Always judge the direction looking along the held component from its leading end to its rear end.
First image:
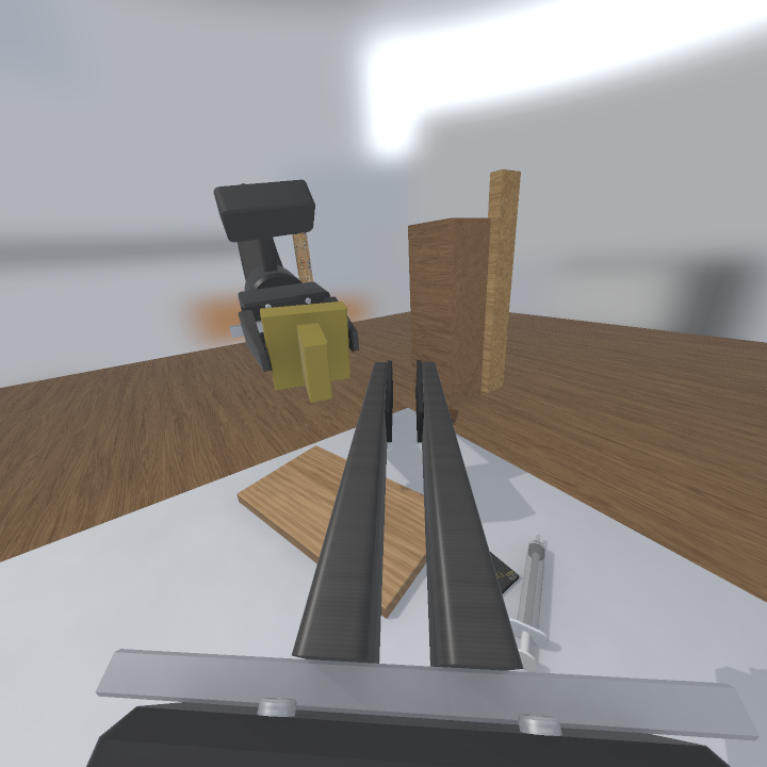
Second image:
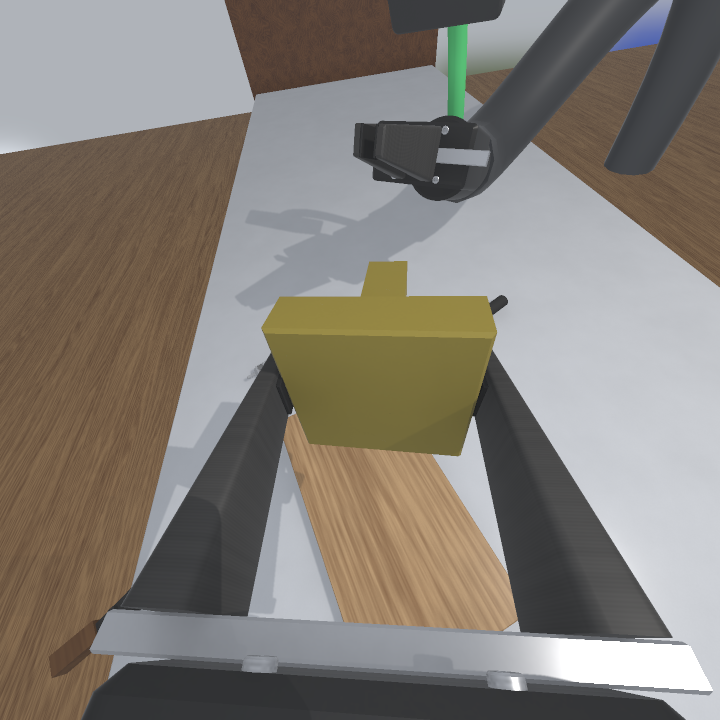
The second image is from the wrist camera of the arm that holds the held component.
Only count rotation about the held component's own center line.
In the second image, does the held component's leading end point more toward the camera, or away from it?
Away
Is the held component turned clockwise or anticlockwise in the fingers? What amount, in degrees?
3° clockwise
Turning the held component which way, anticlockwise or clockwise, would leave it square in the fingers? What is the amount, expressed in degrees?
3° anticlockwise
